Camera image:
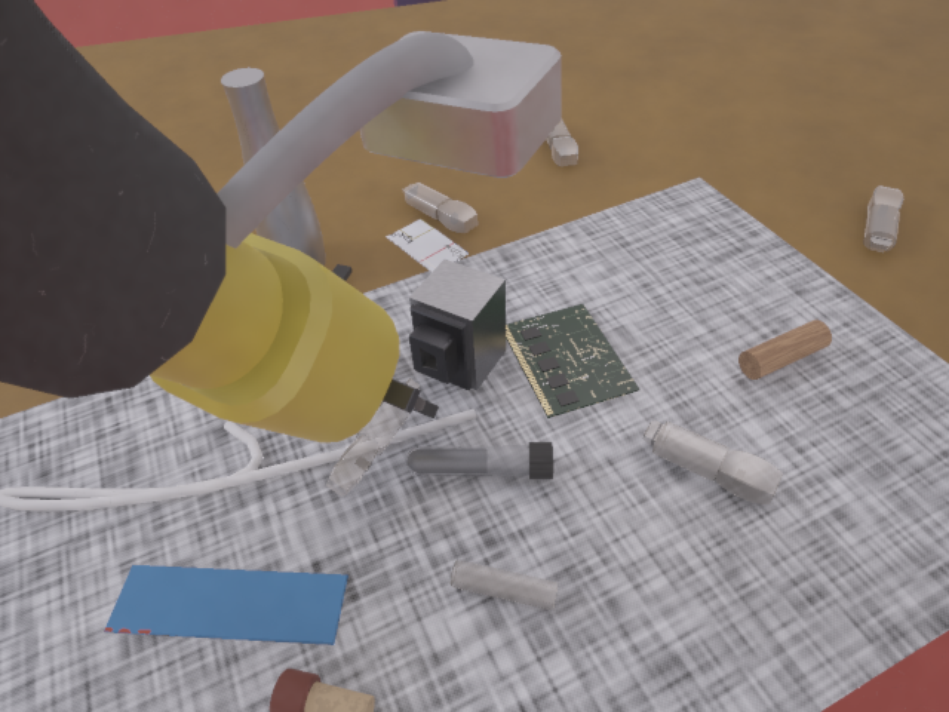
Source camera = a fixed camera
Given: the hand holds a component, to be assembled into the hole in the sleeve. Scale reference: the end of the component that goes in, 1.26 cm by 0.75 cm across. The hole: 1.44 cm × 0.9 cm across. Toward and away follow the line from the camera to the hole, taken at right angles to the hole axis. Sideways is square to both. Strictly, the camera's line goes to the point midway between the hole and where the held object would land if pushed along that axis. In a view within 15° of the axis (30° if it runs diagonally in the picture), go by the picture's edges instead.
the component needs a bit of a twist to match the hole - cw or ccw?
ccw
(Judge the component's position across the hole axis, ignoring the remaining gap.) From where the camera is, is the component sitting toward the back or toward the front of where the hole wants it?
front
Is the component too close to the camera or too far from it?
Too close
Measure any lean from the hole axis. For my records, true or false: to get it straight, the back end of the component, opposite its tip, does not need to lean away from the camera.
True
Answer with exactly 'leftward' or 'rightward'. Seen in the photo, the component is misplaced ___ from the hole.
rightward
